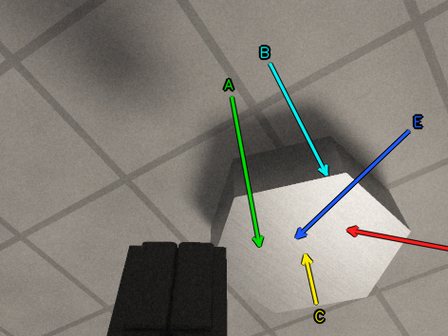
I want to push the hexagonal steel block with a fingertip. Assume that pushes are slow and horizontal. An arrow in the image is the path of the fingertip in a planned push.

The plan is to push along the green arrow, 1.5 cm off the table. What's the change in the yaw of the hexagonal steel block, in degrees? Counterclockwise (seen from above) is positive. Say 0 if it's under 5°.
20
